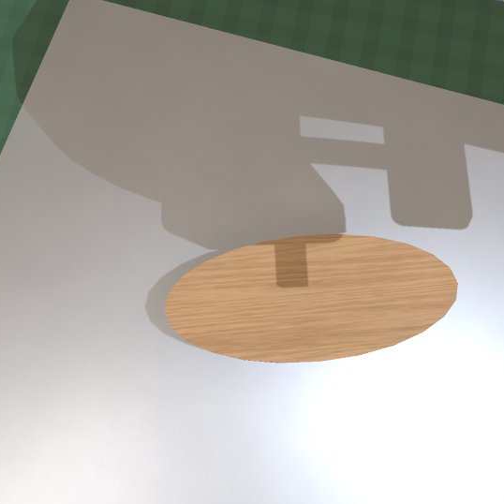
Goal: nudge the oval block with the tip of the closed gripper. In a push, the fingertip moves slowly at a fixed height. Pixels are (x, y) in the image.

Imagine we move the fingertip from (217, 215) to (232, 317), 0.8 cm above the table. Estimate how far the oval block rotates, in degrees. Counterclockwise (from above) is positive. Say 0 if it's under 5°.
31
